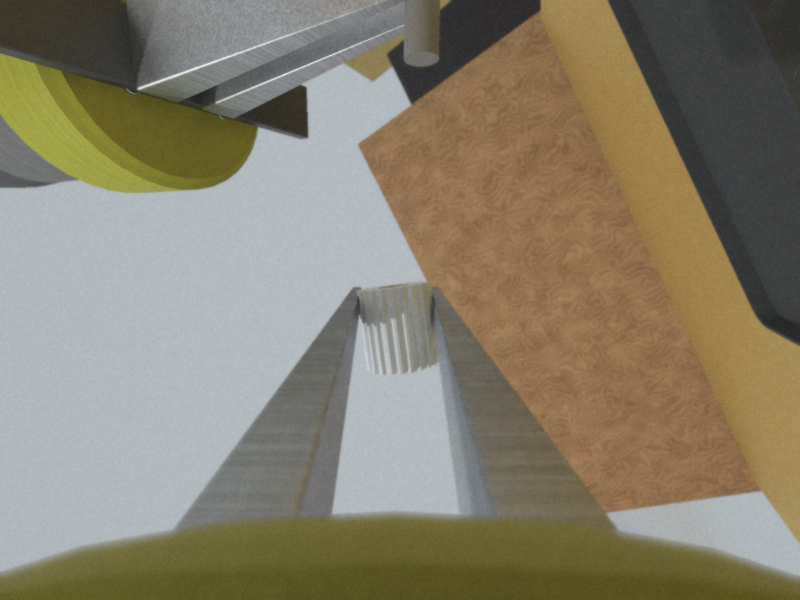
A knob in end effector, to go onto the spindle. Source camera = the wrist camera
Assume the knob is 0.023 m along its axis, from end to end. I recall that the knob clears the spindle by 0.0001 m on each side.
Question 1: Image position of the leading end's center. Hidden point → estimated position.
(393, 286)
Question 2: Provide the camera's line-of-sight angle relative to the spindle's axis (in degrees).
69 degrees
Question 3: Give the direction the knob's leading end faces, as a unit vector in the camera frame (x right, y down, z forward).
[-0.13, -0.99, -0.09]
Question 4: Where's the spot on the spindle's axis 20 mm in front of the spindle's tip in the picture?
(420, 145)
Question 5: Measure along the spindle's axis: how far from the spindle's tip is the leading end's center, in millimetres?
57 mm
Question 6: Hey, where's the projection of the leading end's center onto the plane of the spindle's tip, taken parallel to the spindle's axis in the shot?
(393, 66)
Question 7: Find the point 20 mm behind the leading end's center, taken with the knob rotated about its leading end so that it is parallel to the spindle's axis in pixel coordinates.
(393, 353)
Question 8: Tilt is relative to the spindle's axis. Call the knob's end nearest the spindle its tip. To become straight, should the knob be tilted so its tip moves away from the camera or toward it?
It should be tilted so its tip moves toward the camera.
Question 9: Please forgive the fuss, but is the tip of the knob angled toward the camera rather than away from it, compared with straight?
No
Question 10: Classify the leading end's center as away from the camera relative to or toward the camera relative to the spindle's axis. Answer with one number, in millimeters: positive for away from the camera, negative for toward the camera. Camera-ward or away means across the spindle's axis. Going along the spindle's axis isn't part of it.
+4
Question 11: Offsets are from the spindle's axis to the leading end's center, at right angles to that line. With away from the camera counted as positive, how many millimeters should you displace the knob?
-4 mm
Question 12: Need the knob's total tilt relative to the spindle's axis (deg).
9 degrees
